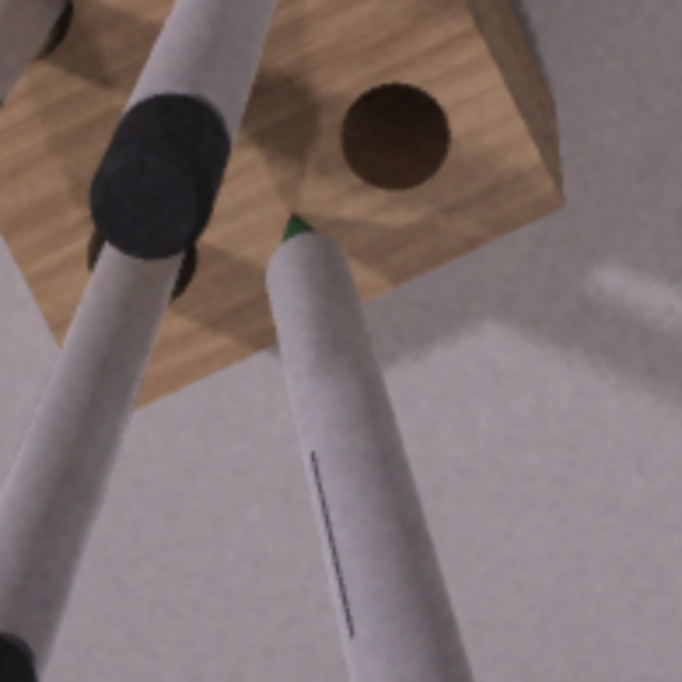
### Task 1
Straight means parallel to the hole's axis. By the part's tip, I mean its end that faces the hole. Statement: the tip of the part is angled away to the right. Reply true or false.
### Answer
false

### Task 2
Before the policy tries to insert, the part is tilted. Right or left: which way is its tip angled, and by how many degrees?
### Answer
Left, 13.0 degrees

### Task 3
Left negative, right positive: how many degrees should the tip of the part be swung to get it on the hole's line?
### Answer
13.0°

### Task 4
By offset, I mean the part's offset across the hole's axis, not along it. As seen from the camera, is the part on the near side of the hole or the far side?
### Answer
far

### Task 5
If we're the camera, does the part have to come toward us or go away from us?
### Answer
toward us

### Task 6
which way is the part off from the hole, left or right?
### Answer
left

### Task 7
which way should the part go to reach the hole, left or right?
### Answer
right

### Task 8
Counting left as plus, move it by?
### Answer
-10.4 mm
